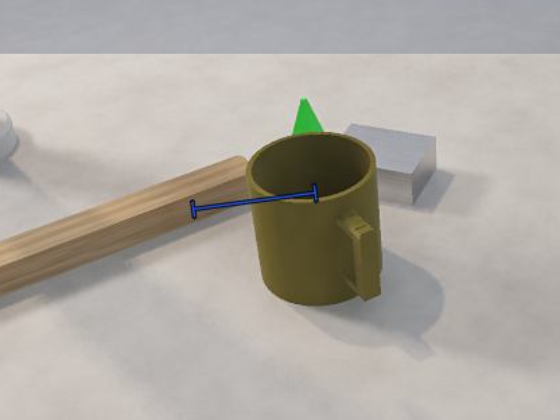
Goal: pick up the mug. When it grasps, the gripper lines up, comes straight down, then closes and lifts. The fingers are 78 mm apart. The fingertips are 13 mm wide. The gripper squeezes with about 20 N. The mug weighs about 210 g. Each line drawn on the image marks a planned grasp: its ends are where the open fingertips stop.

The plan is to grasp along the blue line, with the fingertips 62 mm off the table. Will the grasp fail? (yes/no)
no
